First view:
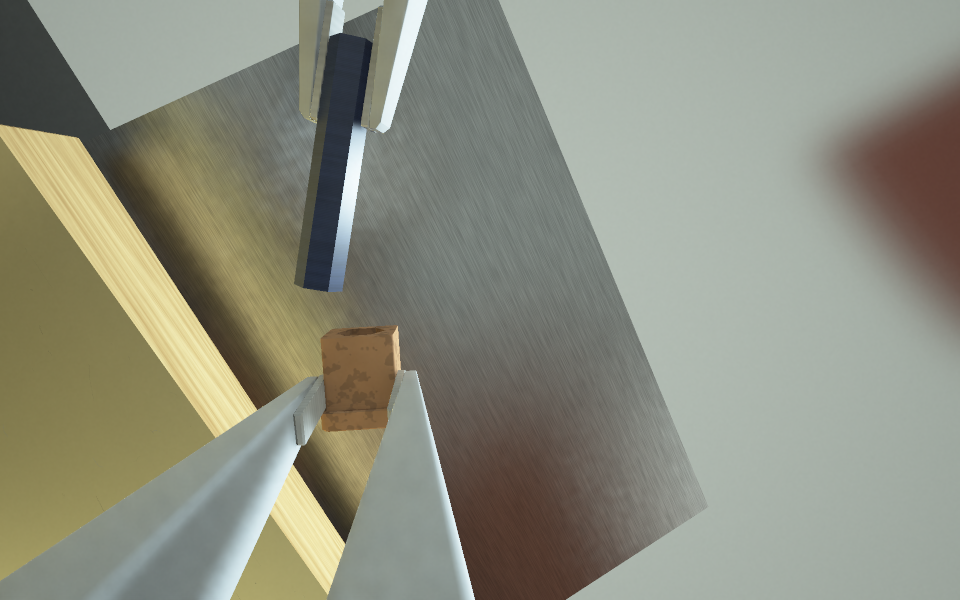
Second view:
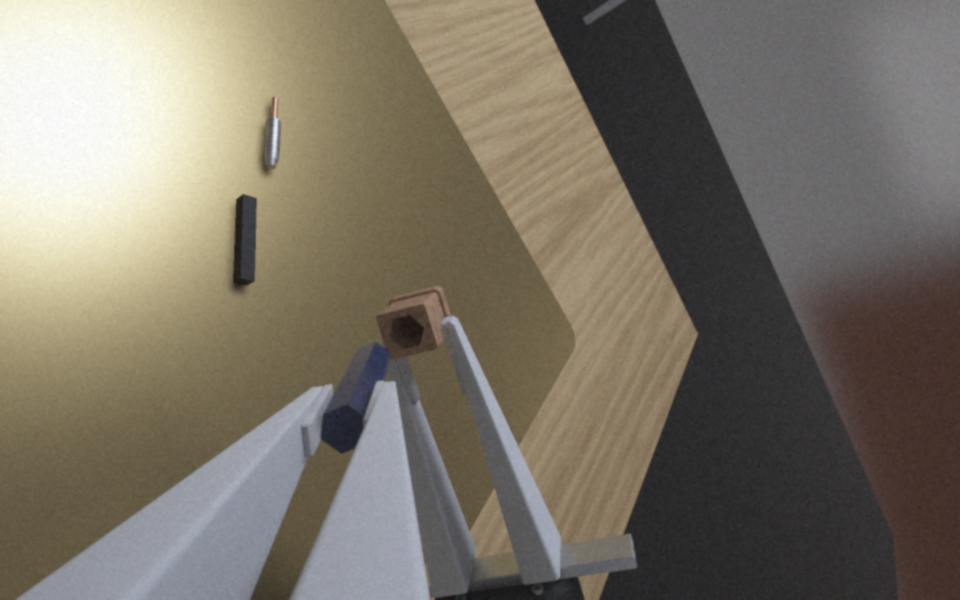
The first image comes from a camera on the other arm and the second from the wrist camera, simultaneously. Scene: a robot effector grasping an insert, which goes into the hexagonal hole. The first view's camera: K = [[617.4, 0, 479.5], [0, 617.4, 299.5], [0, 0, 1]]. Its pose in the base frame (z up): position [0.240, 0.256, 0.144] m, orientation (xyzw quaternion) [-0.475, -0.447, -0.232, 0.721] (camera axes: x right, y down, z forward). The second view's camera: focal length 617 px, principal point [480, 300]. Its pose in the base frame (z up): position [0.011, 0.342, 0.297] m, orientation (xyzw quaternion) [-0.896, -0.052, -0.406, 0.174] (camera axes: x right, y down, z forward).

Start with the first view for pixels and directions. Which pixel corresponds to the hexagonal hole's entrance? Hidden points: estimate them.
[360, 331]

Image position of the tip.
[318, 287]

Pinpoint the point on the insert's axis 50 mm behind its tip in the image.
[345, 102]

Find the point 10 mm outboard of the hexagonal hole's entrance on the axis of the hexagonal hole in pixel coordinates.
[358, 296]

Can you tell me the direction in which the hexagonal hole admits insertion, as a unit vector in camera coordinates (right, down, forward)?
[0.05, 0.99, 0.11]

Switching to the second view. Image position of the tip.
[373, 359]

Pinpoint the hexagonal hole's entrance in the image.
[406, 332]

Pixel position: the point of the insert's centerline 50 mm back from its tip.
[353, 407]

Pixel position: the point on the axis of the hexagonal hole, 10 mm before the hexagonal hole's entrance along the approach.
[399, 340]

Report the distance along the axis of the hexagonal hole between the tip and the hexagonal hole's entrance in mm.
13 mm

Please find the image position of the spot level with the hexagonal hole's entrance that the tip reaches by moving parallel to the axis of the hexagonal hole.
[384, 347]

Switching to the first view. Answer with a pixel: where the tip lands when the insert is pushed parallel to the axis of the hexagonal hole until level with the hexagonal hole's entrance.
[322, 336]

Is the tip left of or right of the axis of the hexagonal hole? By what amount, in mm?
left, 11 mm

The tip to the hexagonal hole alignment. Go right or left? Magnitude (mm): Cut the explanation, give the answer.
right, 11 mm

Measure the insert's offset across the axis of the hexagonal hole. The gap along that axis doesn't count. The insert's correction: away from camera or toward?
Away from the camera.

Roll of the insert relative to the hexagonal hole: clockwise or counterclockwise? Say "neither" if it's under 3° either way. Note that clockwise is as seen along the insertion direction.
counterclockwise

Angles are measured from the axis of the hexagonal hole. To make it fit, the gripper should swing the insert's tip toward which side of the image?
Right

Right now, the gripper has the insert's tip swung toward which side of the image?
Left
